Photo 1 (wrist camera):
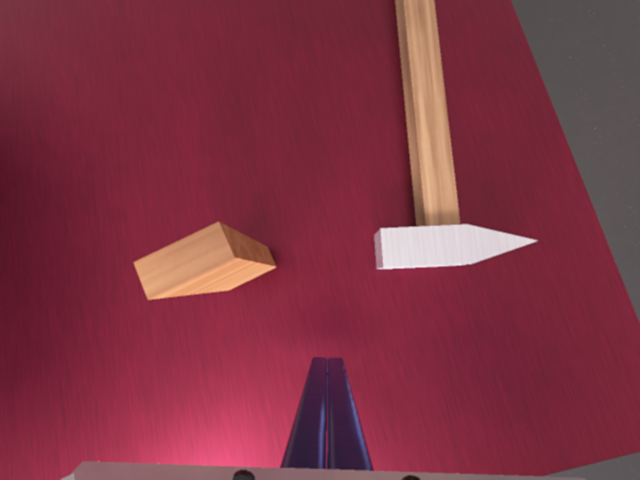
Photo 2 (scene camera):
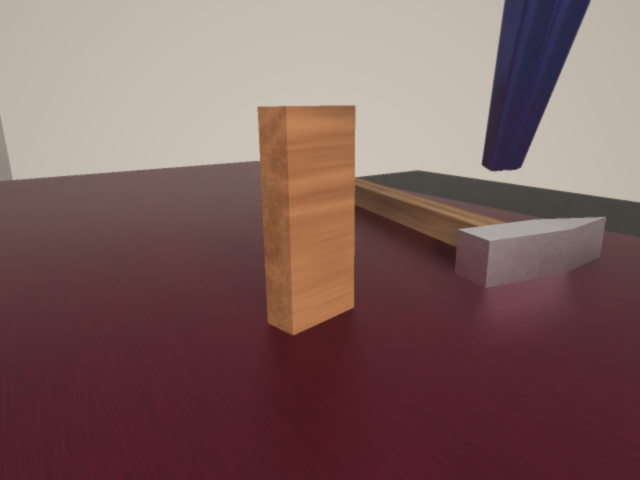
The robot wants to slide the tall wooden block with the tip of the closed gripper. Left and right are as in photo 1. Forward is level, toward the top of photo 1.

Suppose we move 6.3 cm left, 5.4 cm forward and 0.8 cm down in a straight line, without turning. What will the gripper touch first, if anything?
The tall wooden block
